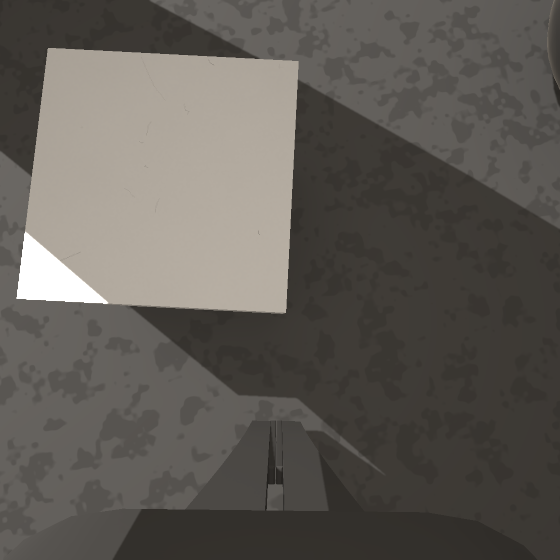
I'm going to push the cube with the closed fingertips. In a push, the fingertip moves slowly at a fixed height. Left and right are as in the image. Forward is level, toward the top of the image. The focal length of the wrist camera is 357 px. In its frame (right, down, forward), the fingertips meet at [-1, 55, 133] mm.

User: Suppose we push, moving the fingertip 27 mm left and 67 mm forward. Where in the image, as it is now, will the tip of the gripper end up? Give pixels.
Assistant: [207, 248]

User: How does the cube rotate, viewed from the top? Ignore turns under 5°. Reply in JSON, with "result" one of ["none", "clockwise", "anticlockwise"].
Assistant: {"result": "none"}

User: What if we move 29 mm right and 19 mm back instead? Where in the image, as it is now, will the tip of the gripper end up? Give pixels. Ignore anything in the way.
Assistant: [354, 480]

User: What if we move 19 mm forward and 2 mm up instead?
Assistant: [276, 375]

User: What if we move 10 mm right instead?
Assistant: [301, 427]
